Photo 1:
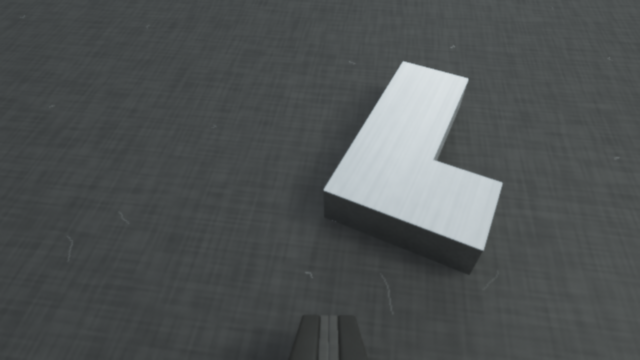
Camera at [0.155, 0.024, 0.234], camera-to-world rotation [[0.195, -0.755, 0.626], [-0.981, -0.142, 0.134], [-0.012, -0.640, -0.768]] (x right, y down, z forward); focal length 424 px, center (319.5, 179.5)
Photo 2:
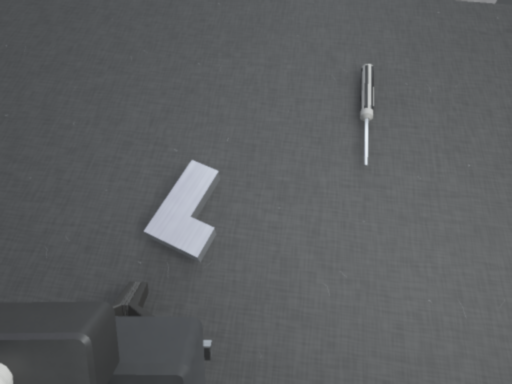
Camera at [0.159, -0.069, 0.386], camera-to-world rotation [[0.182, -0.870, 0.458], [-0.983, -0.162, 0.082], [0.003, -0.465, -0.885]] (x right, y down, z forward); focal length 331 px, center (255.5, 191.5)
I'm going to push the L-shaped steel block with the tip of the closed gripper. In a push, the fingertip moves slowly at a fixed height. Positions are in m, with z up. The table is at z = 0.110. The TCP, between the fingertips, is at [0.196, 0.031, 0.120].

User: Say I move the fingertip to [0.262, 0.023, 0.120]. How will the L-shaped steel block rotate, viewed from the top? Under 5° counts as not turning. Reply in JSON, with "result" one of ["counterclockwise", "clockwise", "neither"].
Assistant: {"result": "clockwise"}
